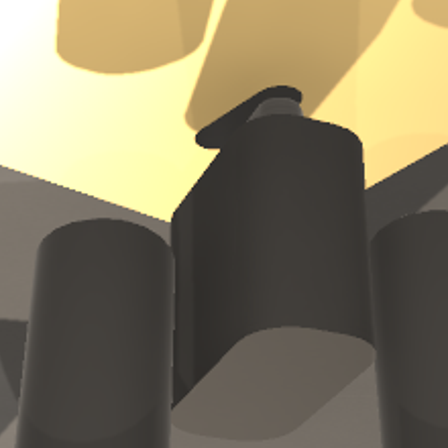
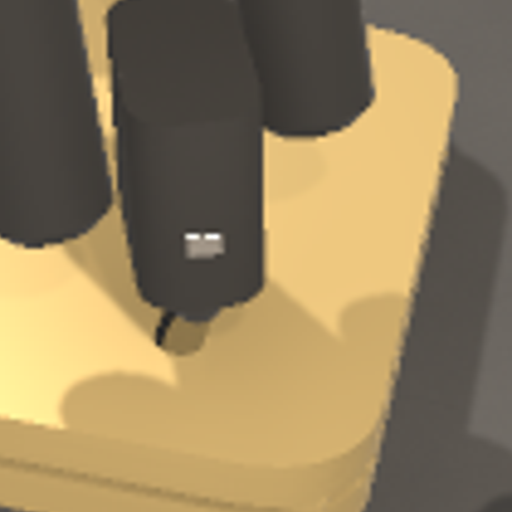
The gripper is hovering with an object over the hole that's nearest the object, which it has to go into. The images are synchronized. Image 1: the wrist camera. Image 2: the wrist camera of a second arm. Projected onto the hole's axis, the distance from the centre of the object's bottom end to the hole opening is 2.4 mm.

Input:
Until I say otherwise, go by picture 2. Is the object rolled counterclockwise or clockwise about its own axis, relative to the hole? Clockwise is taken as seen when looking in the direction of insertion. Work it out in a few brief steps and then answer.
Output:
Across its tip, its midline runs from (172, 288) to (213, 284)
Matched to the hole, that would run from (172, 284) to (212, 288)
So it's rolled about 20° counterclockwise
Final answer: Counterclockwise
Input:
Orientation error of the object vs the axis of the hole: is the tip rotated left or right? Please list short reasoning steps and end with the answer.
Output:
Tip at (192, 286)
20 mm back along its center line: (184, 123)
If it were straight, that would be at (206, 122)
The difference has a component of 21.4 px left
At about 10.34 px/mm, that's 21.4 / 10.34 = 2.1 mm
Its tail end leans asin(2.1 / 20) = 6° that way, so its tip points right
Final answer: Right
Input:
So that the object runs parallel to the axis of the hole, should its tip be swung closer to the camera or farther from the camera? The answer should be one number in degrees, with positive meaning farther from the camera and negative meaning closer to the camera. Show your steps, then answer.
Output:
If it were straight, the object would be seen about 53° from end-on
It's seen about 52° from end-on
Its tail end leans 53 - 52 = 1° closer to the camera, so its tip points farther from the camera
Final answer: -1
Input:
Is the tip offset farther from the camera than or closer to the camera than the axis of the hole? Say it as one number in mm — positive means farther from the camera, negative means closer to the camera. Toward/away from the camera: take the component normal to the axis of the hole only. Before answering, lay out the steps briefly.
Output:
Picture 2: tip at (192, 286), hole at (187, 314)
Picture 1: tip at (262, 131), hole at (247, 118)
Let g be the gap along the axis, d the offset away from picture 2's camera, and s the offset to the right in picture 2
s ≈ 0.3 mm
In picture 2 it looks 2.9 mm out along the axis: 0.79 g + 0.61 d = 2.9
In picture 1 it looks 1.4 mm out along the axis: 0.85 g - 0.41 d + 0.33 s = 1.4
Solving: g = 2.4 mm, d = 1.7 mm
Final answer: 1.7
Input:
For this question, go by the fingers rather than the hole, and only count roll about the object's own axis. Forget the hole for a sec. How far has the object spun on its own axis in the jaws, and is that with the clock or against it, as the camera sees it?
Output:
25 degrees with the clock
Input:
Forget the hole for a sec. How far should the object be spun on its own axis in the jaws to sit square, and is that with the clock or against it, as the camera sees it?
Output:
25 degrees against the clock
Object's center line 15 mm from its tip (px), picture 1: (265, 263)
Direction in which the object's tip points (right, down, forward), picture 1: [-0.04, -0.87, 0.49]
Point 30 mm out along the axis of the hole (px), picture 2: (207, 63)
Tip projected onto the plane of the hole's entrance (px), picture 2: (191, 304)
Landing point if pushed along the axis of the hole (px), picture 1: (259, 111)
